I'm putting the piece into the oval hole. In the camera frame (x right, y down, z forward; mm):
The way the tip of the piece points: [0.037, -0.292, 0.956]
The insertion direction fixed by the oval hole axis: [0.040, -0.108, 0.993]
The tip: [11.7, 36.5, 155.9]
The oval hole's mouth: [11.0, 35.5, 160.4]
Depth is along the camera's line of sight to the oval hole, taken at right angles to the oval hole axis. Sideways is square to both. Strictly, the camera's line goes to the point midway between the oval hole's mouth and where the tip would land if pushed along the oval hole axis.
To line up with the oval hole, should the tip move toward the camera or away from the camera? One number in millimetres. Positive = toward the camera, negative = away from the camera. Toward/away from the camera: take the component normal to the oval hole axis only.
0.6

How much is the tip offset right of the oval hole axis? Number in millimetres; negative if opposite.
0.7

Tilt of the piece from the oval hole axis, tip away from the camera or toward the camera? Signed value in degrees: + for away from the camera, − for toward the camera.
-11
